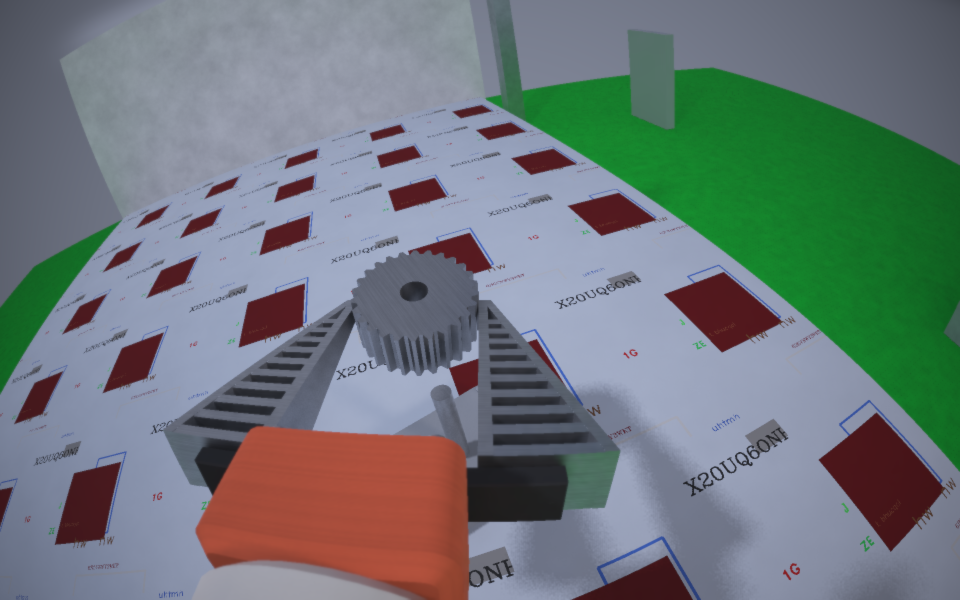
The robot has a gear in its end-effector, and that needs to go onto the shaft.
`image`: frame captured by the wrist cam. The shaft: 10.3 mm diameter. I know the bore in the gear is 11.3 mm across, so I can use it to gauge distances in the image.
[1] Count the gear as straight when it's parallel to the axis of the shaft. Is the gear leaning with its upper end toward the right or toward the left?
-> Its upper end is leaning toward the right.
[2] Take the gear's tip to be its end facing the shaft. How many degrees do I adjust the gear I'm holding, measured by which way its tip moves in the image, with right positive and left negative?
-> 6°
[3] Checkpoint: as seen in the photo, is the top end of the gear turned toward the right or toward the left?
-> right
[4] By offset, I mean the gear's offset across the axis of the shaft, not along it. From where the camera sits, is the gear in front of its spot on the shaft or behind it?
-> behind
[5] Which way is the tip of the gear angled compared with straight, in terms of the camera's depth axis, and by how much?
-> Away from the camera, 10°
